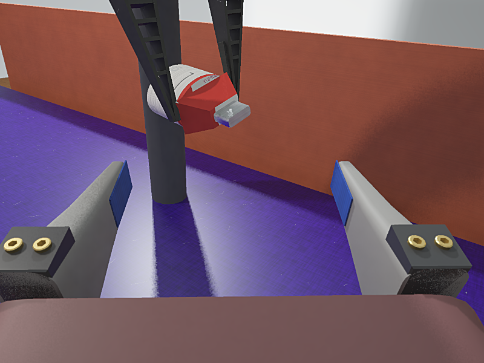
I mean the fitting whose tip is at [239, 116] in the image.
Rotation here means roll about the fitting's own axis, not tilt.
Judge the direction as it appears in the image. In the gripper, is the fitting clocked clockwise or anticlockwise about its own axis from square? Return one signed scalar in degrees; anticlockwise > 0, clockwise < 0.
+14
